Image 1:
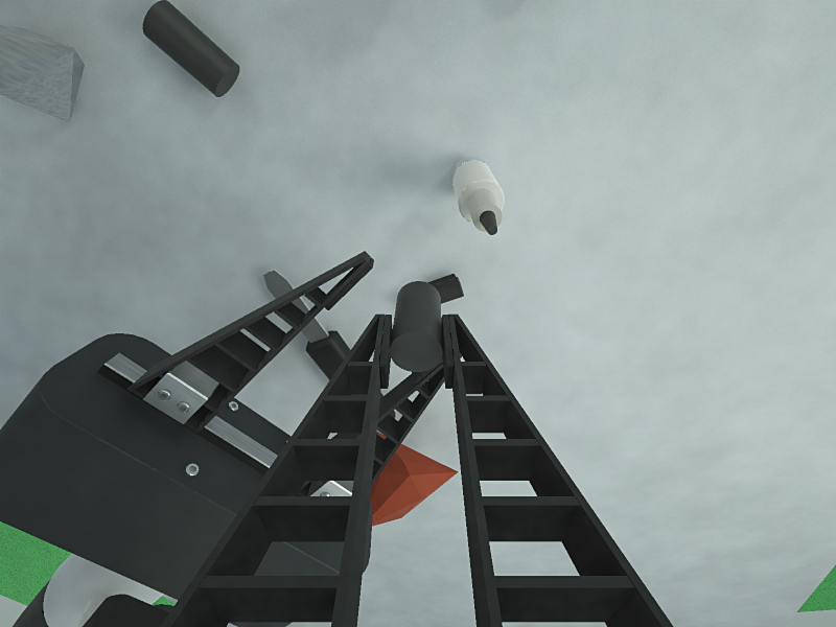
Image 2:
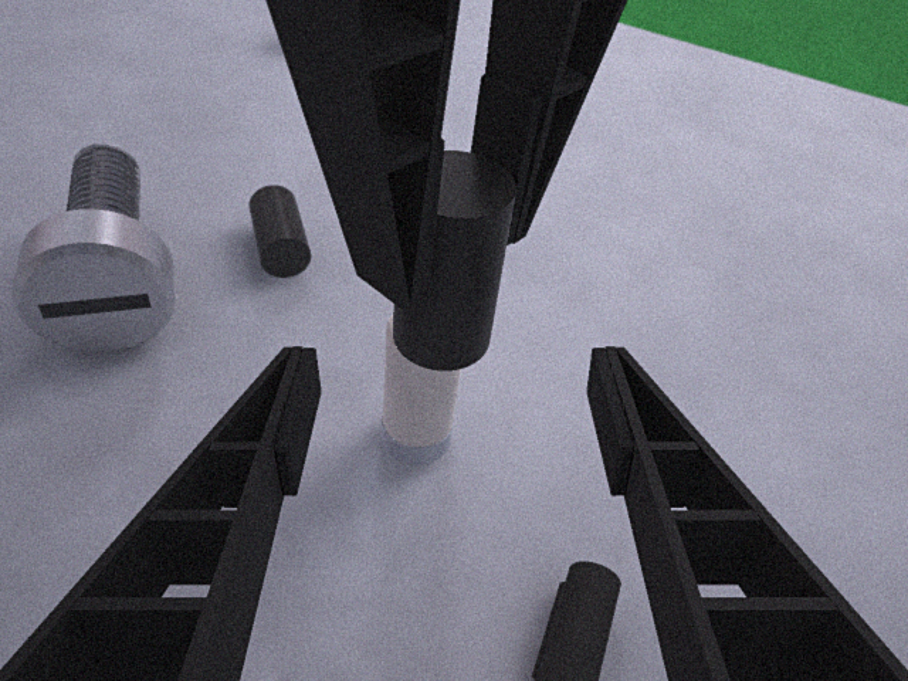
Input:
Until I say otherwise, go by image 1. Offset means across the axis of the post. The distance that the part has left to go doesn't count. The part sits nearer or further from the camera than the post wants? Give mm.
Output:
Further, 19.8 mm.

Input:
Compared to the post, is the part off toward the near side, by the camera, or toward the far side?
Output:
Toward the far side, 19.8 mm.

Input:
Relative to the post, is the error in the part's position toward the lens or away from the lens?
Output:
Away from the lens

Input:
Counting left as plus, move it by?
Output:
-28.4 mm

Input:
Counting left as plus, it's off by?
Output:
28.4 mm

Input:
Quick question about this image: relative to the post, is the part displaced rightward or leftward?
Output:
It's displaced leftward.
